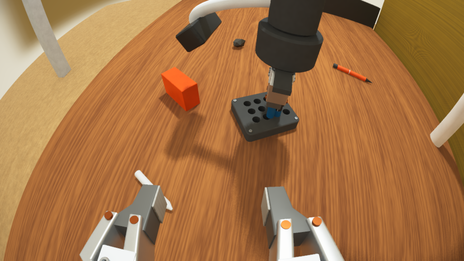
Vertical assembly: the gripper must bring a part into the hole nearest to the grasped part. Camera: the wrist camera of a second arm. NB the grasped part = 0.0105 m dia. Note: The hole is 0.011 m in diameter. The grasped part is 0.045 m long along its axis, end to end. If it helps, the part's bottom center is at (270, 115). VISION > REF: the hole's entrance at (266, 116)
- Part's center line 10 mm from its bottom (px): (271, 111)
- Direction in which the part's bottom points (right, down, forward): [0.00, 0.56, 0.83]
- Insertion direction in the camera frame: [-0.01, 0.59, 0.81]
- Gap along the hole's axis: 0 mm
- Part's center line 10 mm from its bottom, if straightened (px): (271, 110)
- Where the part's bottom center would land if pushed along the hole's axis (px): (270, 115)

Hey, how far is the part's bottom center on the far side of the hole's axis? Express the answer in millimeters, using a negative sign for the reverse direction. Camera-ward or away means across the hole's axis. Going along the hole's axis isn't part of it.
3

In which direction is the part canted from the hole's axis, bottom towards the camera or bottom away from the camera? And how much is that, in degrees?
Hard to tell from this view: probably between 14 degrees towards and 15 degrees away. A closer look or another angle would help.

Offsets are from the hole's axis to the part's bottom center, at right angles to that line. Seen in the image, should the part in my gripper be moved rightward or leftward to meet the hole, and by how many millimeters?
Leftward, 4 mm

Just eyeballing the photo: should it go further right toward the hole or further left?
It should go further left.
